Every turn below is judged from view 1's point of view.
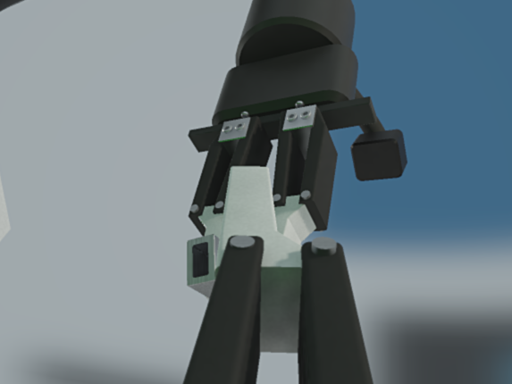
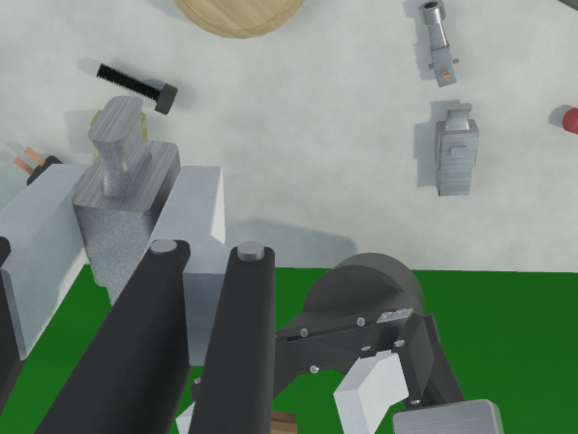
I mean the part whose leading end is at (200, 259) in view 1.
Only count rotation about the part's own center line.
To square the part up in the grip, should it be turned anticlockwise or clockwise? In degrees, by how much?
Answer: Clockwise, 8°
